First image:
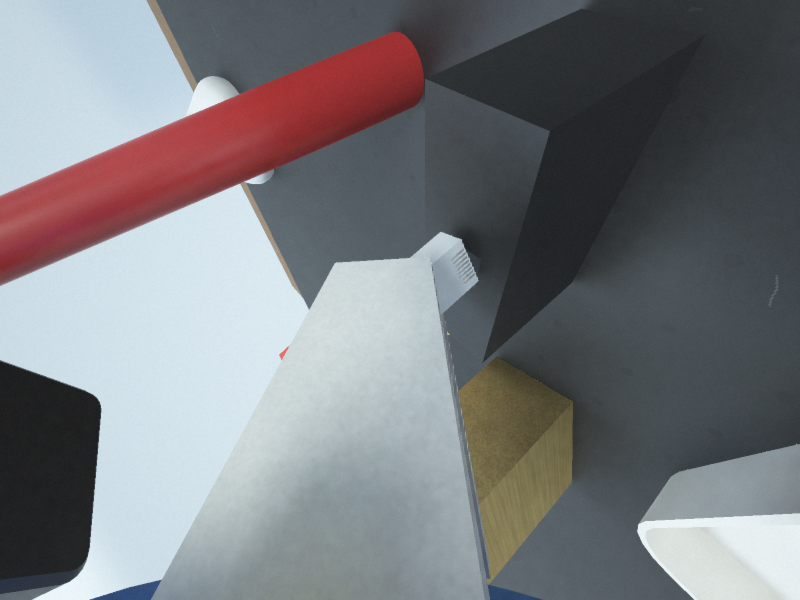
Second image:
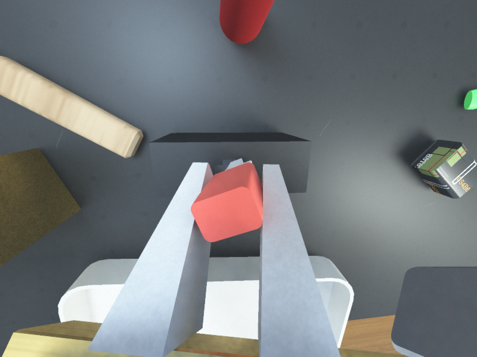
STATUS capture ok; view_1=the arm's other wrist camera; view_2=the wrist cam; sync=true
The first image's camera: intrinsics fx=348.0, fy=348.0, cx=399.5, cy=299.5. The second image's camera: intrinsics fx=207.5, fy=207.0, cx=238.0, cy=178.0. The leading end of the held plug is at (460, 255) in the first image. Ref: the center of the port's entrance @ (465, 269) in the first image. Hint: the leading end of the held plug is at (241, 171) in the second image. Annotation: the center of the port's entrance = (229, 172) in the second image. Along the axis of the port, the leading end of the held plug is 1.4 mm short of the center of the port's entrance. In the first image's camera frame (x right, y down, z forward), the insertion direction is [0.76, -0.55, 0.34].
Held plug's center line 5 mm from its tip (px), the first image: (443, 270)
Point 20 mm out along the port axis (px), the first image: (397, 320)
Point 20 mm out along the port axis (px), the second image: (232, 189)
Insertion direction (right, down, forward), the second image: [-0.10, -0.30, 0.95]
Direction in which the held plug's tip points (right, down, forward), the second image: [0.10, -0.29, 0.95]
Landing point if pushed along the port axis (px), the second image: (240, 171)
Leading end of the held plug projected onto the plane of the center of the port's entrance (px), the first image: (465, 252)

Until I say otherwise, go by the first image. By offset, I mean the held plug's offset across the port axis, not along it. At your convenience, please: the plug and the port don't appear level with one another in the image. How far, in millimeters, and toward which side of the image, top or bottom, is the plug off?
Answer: Toward the top, 3 mm

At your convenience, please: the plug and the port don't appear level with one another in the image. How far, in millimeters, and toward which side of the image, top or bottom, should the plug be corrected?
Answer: Toward the bottom, 3 mm

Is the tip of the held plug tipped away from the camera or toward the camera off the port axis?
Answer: Toward

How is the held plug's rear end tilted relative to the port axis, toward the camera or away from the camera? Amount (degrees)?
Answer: Away, 10.2°

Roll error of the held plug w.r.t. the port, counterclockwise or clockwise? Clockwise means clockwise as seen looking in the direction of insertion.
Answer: Counterclockwise

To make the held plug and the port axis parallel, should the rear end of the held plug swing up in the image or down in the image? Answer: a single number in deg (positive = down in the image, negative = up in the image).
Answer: -5.0

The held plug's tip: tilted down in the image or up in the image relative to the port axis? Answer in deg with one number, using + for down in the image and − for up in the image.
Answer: -5.0

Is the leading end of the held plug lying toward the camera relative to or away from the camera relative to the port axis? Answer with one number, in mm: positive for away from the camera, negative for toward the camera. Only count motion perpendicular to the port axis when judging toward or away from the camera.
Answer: -4
